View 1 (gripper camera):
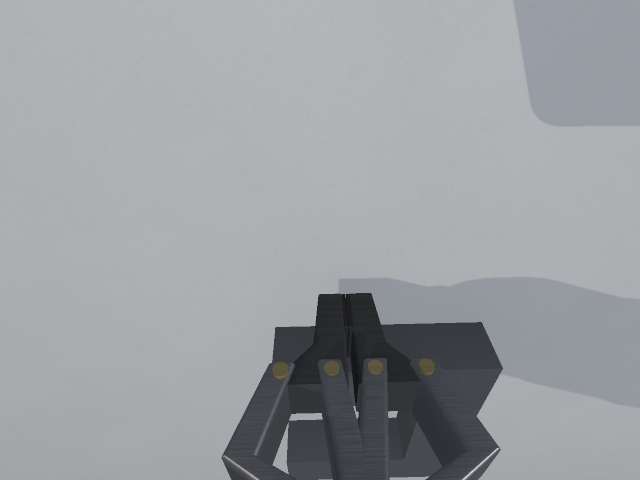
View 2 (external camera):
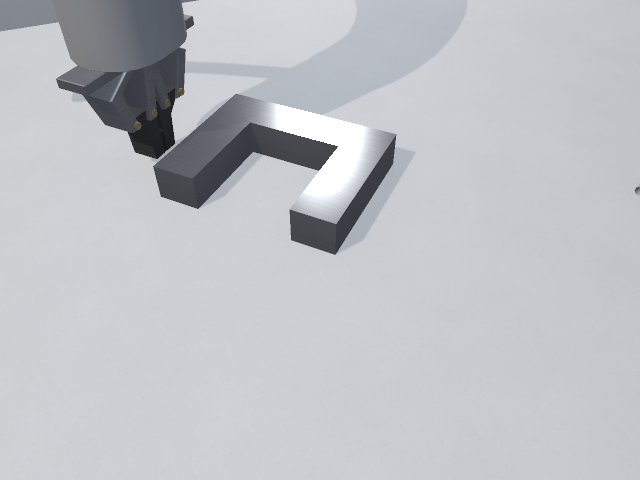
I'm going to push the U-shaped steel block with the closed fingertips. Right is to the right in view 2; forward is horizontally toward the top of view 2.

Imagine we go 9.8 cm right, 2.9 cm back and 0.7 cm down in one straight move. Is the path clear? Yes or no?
No
